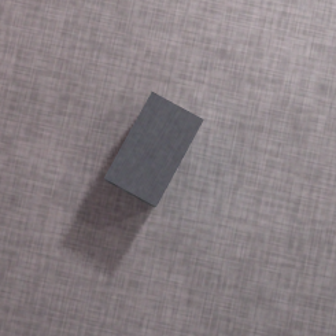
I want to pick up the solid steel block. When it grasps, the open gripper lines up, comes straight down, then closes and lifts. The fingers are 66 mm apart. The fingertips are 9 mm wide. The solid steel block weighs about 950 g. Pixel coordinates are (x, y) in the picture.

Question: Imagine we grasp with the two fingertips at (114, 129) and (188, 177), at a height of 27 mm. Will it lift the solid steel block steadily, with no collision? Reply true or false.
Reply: true
